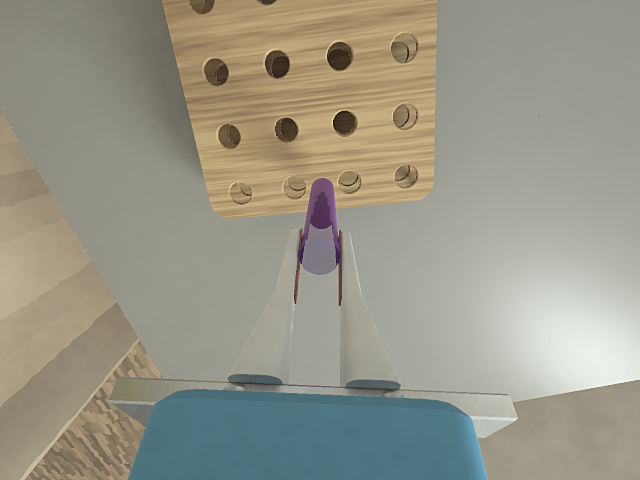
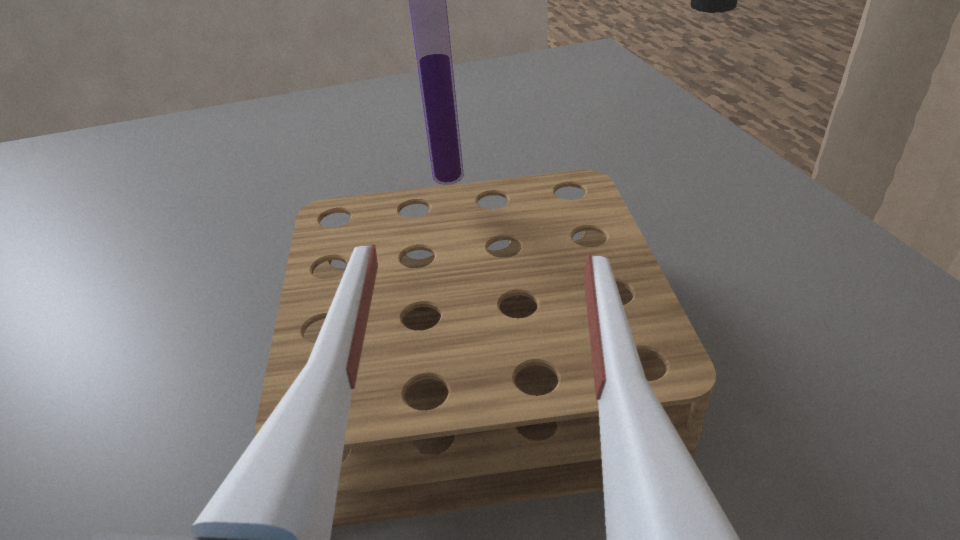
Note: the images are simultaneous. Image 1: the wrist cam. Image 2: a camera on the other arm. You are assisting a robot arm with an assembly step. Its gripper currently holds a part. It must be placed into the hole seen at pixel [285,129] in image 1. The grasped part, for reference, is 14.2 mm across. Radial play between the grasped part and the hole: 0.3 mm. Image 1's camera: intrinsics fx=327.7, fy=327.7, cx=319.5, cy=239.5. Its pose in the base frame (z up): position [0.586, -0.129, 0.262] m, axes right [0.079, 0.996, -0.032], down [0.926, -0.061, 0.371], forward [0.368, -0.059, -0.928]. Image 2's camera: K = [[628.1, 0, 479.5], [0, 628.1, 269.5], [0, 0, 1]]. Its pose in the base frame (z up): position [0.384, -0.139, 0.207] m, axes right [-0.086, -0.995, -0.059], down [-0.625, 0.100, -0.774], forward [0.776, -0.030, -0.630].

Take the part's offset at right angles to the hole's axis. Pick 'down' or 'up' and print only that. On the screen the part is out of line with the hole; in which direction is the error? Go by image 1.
down

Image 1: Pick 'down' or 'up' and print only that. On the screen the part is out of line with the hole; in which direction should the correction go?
up

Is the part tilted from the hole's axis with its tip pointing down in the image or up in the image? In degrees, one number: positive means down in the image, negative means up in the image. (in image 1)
-1.1

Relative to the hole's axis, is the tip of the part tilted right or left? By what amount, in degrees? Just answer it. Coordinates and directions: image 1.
left, 0.8°

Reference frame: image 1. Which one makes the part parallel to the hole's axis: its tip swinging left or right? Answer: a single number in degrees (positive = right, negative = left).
0.8

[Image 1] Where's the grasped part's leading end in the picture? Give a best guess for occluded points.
[322, 189]

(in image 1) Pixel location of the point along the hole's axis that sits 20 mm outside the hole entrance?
[281, 132]

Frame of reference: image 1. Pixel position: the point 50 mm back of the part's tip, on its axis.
[321, 214]

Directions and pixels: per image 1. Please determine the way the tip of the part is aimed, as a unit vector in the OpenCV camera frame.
[0.02, -0.39, 0.92]

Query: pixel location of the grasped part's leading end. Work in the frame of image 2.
[448, 177]

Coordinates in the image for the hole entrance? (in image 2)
[504, 245]

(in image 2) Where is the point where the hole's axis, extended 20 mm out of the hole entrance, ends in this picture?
[502, 206]

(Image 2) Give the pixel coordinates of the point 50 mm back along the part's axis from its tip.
[435, 69]

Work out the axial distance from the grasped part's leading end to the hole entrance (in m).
0.0145 m

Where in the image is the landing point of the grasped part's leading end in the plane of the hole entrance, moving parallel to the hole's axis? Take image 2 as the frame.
[451, 204]

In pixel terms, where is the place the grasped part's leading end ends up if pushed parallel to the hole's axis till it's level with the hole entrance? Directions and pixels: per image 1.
[323, 184]

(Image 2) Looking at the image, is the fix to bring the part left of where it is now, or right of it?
The fix is to bring it right.

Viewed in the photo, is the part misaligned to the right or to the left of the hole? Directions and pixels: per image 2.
Left
